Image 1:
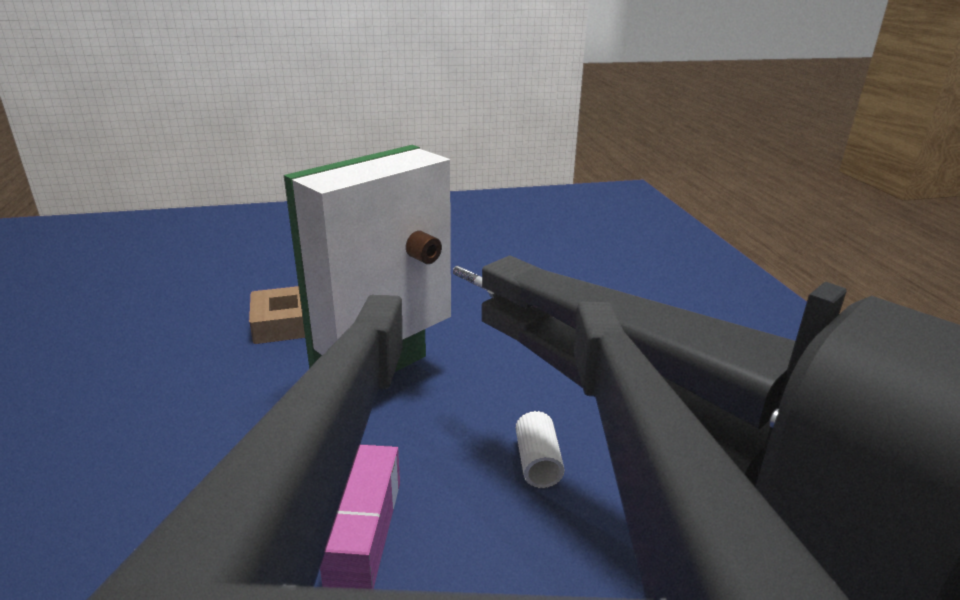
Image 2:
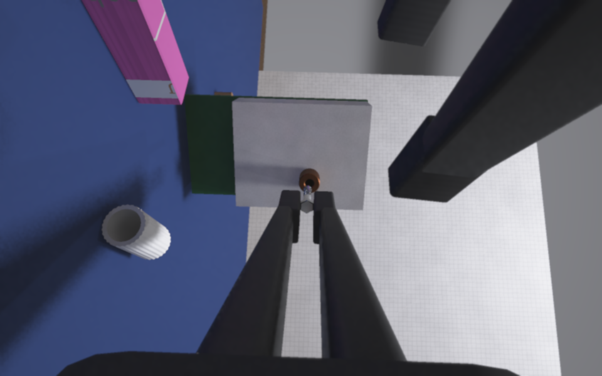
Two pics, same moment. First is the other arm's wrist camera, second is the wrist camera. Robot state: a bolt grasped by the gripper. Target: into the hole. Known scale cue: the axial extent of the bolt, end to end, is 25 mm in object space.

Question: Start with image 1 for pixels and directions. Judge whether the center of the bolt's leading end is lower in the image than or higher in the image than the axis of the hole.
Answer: lower
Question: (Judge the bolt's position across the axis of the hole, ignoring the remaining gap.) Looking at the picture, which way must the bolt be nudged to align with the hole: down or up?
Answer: Up
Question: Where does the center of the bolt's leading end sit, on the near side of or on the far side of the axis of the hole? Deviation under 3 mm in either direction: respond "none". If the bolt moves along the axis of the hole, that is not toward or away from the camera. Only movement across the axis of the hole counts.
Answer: none
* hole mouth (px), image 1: (431, 251)
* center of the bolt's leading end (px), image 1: (455, 270)
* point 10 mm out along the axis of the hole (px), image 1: (447, 258)
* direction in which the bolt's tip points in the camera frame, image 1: [-0.71, -0.35, 0.62]
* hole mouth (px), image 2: (309, 183)
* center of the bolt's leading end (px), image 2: (307, 189)
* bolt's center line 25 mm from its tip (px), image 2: (306, 206)
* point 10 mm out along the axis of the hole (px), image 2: (309, 189)
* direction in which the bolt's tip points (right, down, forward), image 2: [0.02, -0.33, 0.94]
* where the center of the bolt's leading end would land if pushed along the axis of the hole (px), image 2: (307, 177)
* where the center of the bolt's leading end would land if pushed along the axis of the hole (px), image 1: (425, 255)
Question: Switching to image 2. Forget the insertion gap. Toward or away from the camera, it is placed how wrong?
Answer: Too much toward the camera
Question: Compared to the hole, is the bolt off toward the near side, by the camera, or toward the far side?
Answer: Toward the near side, 4 mm.
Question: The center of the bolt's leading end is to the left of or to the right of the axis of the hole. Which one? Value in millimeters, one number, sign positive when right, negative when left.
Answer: -1
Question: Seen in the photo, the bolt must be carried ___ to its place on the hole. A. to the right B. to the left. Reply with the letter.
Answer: A
